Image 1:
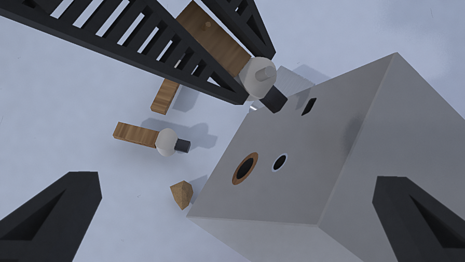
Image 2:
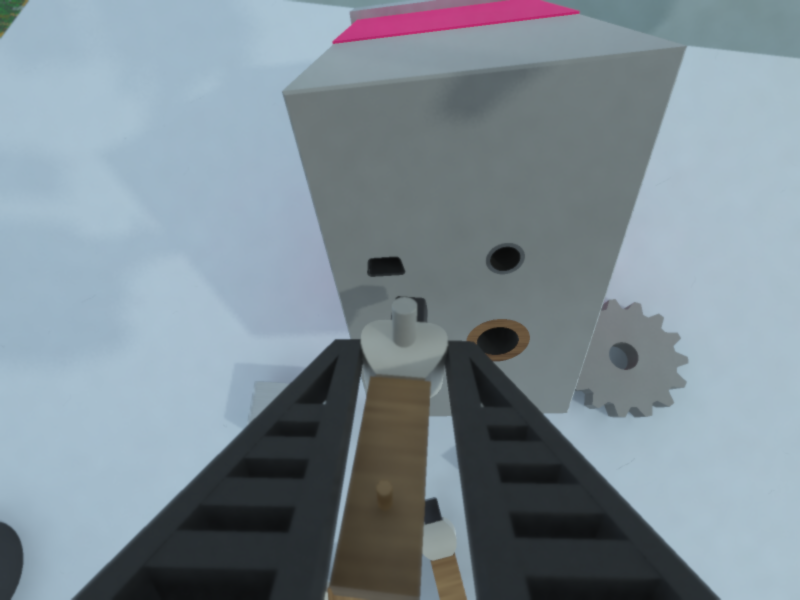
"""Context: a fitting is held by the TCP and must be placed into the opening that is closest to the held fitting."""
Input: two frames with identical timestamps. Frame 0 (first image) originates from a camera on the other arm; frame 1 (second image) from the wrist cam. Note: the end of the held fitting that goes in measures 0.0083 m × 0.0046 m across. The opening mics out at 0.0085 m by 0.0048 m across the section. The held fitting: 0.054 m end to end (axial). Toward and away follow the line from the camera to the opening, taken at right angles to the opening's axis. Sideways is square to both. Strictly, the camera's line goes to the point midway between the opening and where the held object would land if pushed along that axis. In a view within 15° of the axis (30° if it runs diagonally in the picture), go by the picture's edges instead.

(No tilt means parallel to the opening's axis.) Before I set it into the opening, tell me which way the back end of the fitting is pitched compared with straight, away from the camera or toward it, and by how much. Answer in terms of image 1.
Away from the camera by 2°
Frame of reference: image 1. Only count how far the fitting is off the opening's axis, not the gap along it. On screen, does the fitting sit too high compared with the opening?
No
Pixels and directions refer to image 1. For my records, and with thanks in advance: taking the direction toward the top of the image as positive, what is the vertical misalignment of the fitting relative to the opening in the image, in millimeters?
-7.3 mm
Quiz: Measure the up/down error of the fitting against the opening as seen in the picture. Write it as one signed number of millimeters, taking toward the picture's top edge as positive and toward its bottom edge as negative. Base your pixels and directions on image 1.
-7.3 mm
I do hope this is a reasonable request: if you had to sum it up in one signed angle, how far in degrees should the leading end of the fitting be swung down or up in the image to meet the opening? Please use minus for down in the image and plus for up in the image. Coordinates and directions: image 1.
+3°
